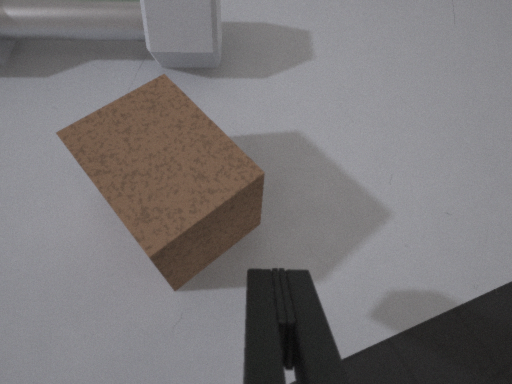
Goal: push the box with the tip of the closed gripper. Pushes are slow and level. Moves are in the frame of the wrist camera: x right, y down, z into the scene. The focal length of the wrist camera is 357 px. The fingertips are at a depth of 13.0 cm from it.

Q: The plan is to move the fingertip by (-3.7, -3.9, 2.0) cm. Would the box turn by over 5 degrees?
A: No
